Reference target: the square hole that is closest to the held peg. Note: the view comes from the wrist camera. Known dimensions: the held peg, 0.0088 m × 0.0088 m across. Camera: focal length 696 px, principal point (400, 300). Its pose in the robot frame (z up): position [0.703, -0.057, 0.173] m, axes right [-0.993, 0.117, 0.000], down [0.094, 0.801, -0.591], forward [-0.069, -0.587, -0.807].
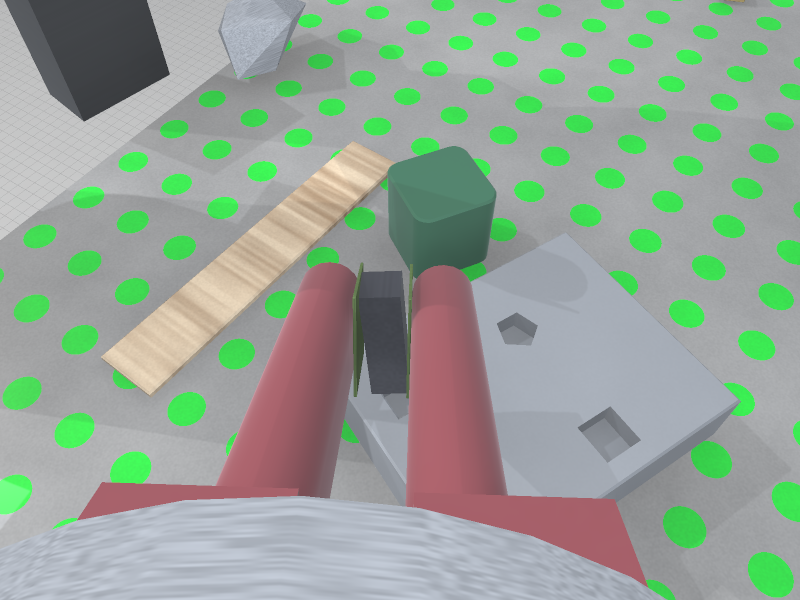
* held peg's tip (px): (391, 379)
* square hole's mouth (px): (405, 393)
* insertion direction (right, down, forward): [0.00, 0.59, 0.81]
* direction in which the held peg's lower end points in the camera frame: [0.07, 0.76, 0.64]
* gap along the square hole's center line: 9.8 mm
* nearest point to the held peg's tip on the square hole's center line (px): (405, 373)
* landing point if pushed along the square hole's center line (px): (391, 399)
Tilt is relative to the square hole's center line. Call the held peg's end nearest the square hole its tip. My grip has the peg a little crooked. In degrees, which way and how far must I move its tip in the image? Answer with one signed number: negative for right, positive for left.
4.1°
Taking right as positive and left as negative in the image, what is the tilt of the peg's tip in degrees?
4.1°
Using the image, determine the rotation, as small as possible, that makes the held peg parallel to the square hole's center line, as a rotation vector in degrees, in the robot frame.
[-14, -3, 0]
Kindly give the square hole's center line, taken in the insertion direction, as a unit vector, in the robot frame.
[0.00, 0.00, -1.00]
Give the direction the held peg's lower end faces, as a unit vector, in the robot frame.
[-0.04, 0.24, -0.97]
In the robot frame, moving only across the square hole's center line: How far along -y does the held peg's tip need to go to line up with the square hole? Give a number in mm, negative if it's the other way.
1.3
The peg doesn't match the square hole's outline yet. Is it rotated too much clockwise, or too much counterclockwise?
It's rotated too much clockwise.
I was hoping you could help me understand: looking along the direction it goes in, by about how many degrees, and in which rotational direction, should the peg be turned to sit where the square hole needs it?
34.3° counterclockwise
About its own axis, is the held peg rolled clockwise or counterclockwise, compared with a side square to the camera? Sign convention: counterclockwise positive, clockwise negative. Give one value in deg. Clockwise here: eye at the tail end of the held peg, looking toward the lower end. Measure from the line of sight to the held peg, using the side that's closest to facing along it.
-7.7
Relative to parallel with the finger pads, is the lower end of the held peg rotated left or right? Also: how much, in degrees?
right, 4.6 degrees
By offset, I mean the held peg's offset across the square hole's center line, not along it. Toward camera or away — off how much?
1.7 mm toward the camera.
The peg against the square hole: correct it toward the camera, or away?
away
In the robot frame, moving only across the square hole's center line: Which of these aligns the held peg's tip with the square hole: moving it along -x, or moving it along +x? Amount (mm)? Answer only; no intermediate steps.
-x, 3.5 mm
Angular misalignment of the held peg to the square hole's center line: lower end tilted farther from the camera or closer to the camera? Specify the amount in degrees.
closer, 13.8 degrees
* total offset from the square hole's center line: 3.7 mm
